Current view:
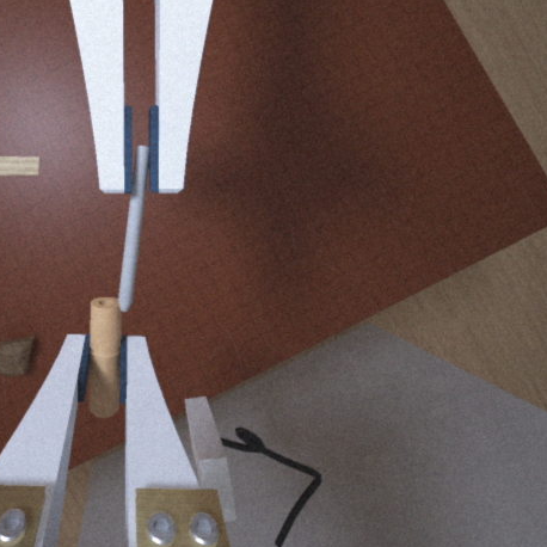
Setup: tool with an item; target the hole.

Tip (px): (124, 310)
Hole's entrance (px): (106, 302)
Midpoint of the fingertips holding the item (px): (140, 192)
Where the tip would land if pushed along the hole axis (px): (123, 330)
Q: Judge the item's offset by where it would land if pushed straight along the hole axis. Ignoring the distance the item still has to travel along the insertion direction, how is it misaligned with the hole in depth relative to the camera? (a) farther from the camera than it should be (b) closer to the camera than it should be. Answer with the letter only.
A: b
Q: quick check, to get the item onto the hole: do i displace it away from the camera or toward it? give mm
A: away from the camera, 22.9 mm
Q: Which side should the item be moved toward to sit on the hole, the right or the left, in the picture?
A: left
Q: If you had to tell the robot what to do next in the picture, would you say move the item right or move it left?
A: I'd say move it left.
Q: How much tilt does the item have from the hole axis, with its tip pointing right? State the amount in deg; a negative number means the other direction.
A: -5
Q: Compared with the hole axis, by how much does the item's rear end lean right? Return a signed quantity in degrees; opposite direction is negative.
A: 5
